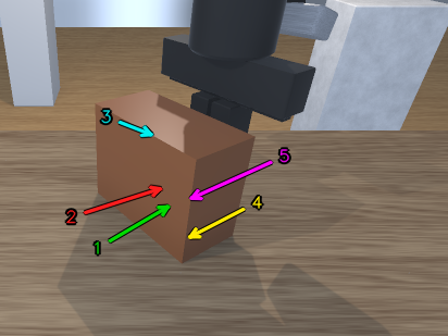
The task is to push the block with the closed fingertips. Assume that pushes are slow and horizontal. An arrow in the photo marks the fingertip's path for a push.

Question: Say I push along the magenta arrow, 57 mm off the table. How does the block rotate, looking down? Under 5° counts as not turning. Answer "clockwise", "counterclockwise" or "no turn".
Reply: clockwise

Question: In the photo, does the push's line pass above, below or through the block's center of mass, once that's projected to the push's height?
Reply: Below it

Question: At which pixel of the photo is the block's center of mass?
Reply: (163, 169)

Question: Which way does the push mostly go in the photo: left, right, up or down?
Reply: left
